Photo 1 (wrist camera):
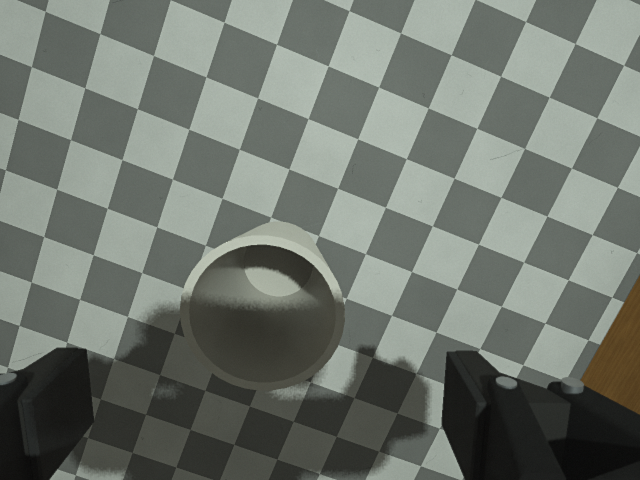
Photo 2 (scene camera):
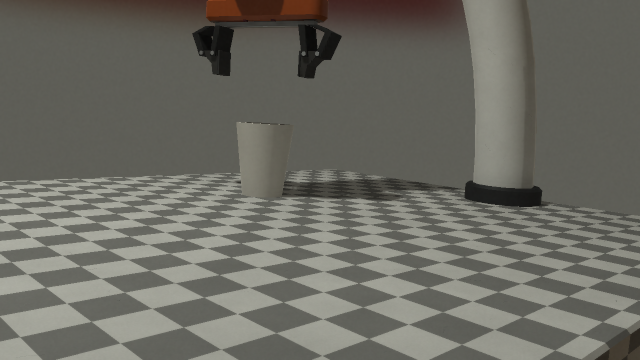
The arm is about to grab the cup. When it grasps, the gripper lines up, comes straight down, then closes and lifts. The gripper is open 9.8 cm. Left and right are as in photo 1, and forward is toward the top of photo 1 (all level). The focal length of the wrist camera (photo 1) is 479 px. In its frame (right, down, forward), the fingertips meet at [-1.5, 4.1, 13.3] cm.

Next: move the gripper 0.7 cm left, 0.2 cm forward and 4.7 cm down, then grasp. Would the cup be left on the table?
Yes
